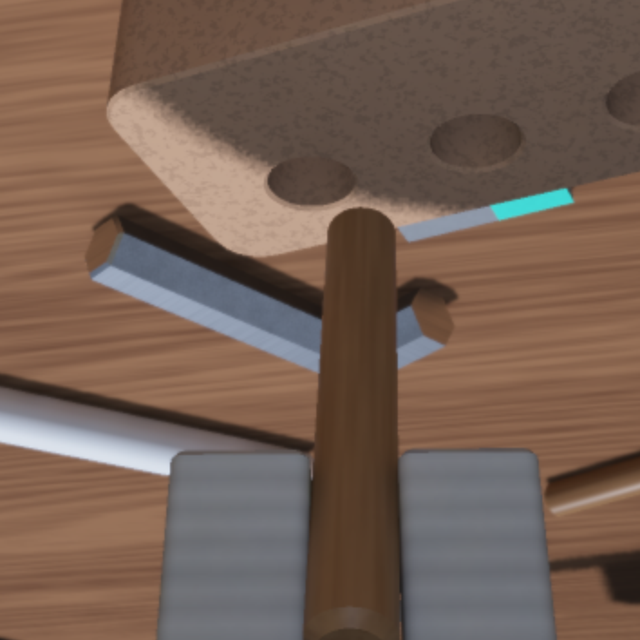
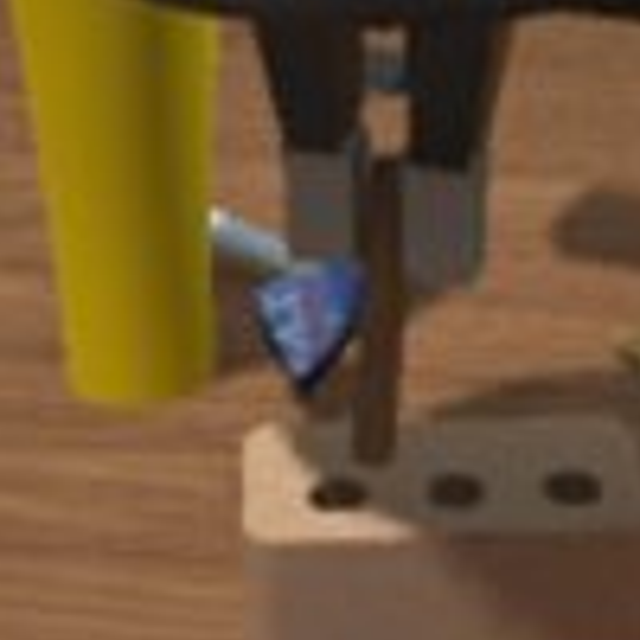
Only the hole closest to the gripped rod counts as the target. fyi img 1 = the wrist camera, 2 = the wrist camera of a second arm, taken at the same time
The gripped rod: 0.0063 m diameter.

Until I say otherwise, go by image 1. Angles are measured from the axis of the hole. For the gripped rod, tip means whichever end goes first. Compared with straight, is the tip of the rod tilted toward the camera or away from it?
The tip is tilted 19° away from the camera.
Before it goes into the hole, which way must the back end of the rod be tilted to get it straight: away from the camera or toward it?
The back end must be tilted 19° away from the camera.
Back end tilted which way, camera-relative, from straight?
Toward the camera.
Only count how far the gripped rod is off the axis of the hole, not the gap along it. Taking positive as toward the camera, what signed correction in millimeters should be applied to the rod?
-1.1 mm
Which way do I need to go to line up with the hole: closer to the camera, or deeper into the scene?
Deeper into the scene.
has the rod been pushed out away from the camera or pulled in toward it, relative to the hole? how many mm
pulled in toward the camera, 1.1 mm
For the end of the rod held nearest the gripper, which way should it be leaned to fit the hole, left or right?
right
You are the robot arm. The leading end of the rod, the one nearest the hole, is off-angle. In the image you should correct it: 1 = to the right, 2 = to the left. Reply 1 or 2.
2
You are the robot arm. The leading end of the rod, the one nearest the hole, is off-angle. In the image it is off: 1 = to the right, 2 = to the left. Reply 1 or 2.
1
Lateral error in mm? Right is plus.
4.7 mm
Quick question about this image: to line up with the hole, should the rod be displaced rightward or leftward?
It should be displaced leftward.
